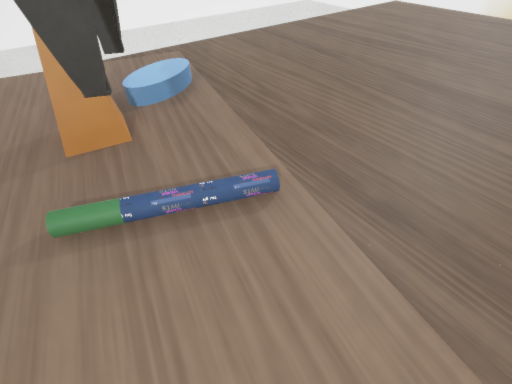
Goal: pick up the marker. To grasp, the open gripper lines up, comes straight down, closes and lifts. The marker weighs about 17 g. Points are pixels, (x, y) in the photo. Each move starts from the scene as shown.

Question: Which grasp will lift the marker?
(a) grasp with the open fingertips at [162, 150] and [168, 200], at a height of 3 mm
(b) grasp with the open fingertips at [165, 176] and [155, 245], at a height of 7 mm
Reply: (b)
